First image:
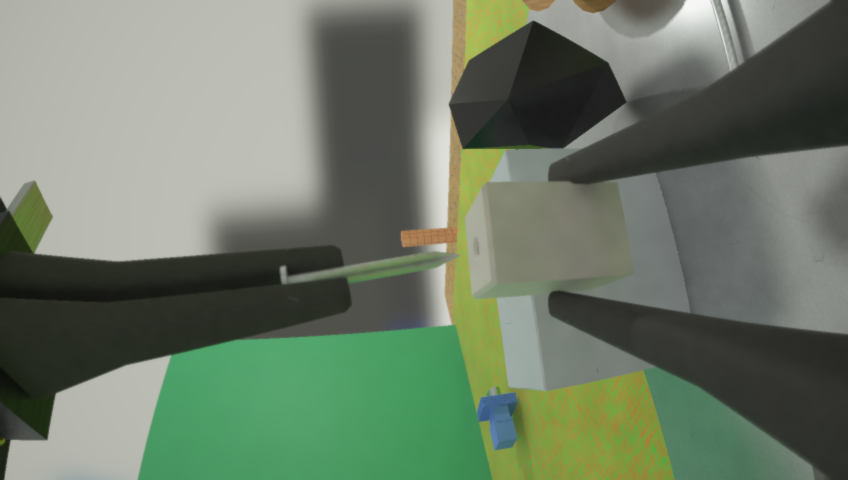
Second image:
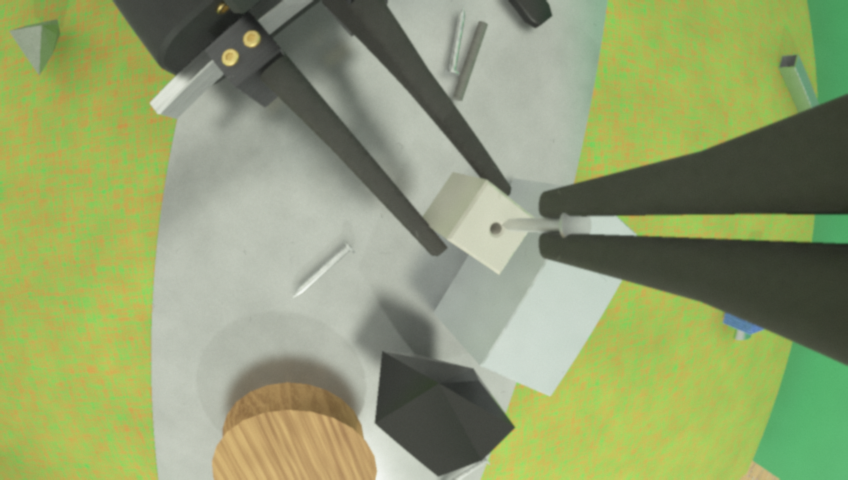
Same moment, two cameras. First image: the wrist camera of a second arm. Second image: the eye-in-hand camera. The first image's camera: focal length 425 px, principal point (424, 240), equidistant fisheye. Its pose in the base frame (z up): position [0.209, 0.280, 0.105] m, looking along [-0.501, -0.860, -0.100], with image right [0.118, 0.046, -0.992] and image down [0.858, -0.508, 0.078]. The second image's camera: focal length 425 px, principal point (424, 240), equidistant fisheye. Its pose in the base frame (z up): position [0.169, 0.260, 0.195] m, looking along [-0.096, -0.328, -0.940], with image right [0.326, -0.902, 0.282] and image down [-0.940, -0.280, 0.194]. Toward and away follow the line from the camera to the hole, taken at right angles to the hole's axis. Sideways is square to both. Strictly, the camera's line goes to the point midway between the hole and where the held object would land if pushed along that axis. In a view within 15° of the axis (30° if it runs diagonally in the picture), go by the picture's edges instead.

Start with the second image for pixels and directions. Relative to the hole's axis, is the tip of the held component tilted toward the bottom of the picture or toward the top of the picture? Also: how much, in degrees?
10° down
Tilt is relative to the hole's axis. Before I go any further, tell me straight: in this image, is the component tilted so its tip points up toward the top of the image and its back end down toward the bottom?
No
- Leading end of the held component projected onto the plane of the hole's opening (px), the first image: (478, 254)
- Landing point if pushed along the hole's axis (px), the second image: (496, 222)
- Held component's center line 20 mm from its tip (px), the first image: (364, 271)
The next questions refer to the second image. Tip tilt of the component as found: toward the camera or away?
As found, the tip is tilted 5° away from the camera.
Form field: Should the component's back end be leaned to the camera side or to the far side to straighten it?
The back end should be leaned 5° to the far side.
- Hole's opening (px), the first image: (476, 248)
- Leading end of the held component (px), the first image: (459, 255)
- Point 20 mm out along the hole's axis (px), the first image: (382, 252)
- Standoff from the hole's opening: 4.1 mm
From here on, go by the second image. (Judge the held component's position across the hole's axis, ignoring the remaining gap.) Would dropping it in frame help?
Yes
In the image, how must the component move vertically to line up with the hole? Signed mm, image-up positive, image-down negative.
-1.8 mm
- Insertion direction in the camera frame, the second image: [-0.25, -0.22, 0.94]
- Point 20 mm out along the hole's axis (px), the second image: (529, 245)
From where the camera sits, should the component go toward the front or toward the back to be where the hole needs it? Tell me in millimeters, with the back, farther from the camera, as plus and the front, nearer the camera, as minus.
+1.0 mm
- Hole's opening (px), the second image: (496, 229)
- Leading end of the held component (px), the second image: (502, 224)
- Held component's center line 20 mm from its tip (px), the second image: (538, 224)
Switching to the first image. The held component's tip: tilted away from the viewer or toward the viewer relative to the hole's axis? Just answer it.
Away
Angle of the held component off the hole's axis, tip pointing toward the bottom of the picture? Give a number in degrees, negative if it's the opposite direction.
-7
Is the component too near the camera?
Yes
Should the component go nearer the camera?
No
